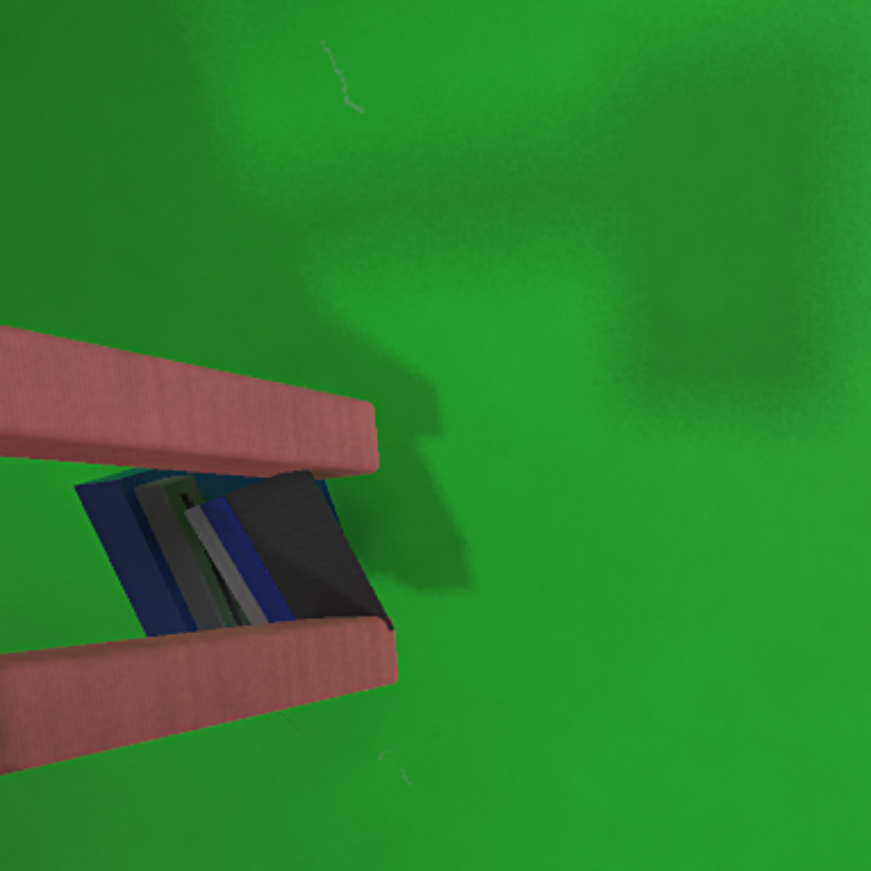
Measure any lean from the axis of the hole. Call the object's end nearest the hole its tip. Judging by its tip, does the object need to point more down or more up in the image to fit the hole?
up
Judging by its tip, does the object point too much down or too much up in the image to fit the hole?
down
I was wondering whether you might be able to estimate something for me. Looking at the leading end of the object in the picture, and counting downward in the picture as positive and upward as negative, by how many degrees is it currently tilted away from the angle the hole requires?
+9°
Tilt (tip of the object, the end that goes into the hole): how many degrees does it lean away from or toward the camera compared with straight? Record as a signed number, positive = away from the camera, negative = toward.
4°
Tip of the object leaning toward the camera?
No
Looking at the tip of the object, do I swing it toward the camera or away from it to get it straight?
Toward
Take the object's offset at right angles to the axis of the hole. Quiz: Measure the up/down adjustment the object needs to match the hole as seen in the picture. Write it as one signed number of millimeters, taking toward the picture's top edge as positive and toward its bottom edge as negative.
+2.9 mm
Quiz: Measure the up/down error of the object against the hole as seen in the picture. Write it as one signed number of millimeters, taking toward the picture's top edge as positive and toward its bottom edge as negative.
-2.9 mm
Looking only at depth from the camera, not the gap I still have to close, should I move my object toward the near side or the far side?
Toward the far side.
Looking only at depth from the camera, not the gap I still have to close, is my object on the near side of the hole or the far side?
It's on the near side.
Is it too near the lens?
Yes
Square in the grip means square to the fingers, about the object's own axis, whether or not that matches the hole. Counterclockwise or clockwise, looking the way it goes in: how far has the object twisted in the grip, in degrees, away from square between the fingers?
counterclockwise, 21 degrees
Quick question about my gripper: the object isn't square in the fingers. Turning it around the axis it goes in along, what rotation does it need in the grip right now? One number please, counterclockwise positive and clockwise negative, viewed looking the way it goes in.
-21°
